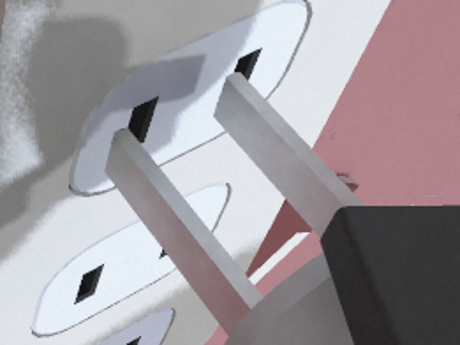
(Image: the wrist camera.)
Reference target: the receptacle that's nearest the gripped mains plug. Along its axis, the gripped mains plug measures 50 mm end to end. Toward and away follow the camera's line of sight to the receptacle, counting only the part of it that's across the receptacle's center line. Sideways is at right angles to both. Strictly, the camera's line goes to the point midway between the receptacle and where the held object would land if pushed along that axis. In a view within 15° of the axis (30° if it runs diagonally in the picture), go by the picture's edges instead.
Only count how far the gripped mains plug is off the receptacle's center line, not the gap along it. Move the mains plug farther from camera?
Yes
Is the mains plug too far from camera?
No
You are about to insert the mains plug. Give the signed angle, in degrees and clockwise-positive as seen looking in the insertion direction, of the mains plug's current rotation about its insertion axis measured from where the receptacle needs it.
-2°
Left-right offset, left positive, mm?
2.7 mm
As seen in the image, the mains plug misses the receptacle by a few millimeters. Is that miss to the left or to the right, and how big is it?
To the left, 2.7 mm
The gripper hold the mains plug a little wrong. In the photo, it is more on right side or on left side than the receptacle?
Left side
